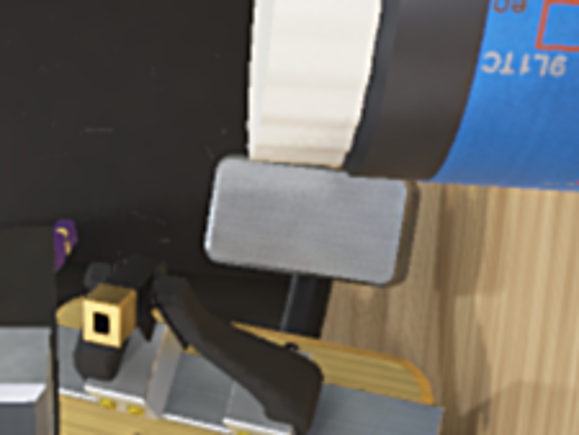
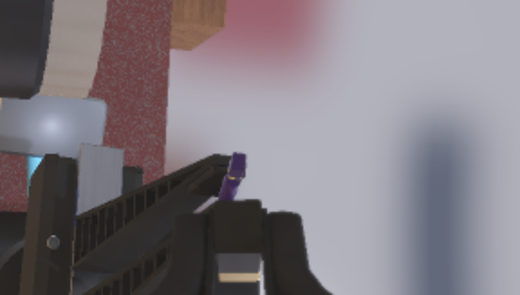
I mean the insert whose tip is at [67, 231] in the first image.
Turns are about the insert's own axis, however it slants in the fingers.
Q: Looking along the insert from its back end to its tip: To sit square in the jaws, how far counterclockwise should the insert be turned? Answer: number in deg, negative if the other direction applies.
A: -8
